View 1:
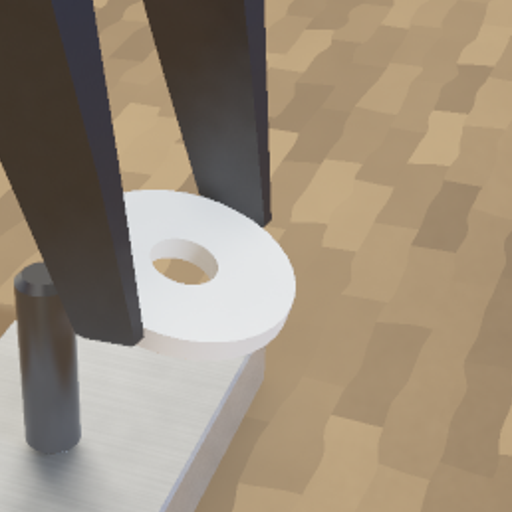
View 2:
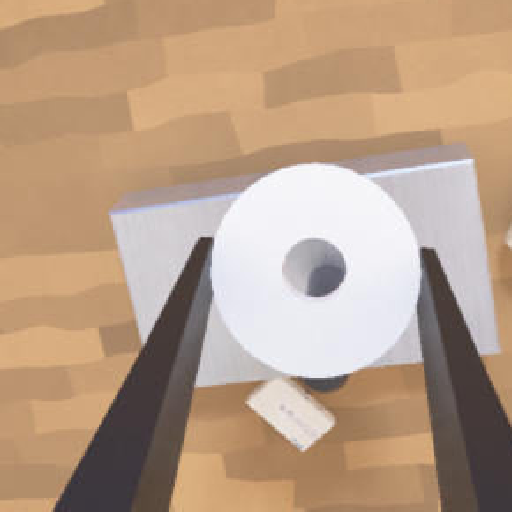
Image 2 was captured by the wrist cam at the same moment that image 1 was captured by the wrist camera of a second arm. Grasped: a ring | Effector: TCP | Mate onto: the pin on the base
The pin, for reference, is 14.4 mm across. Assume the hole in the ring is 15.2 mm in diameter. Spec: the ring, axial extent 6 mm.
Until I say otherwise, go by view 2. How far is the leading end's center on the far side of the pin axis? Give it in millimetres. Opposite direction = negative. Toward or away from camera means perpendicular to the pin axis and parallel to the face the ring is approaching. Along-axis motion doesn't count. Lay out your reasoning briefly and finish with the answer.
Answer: View 2: leading end at [315, 265], pin at [322, 374]
View 1: leading end at [178, 280], pin at [43, 273]
Let g be the gap along the axis, d the offset away from view 2's camera, and s the offset to the right in view 2
s ≈ -4.1 mm
In view 2 it looks -24.4 mm out along the axis: 0.57 g + 0.82 d + 0.01 s = -24.4
In view 1 it looks -3.4 mm out along the axis: 0.85 g + 0.35 d - 0.4 s = -3.4
Solving: g = 8.8 mm, d = -35.8 mm
Final answer: -35.8

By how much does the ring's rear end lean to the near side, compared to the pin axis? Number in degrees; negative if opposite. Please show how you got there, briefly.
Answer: If it were straight, the ring would be seen about 27° from end-on
It's seen about 11° from end-on
Its rear end leans 27 - 11 = 16° to the near side, so its leading end points to the far side
Final answer: +16

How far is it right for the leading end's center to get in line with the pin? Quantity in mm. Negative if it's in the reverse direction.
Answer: +4.1
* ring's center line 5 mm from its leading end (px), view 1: [183, 263]
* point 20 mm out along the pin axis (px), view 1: [38, 199]
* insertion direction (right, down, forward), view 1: [0.05, 0.85, 0.53]
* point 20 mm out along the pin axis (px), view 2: [319, 425]
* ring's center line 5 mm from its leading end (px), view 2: [314, 269]
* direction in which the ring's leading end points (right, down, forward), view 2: [0.09, 0.06, 0.99]
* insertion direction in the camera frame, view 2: [0.09, -0.21, 0.97]
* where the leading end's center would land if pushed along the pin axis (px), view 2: [317, 249]
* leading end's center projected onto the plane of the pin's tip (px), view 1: [177, 313]

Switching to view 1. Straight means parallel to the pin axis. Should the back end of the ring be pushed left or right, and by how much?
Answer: Left, 13°

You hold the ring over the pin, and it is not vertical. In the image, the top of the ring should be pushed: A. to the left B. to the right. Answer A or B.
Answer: A
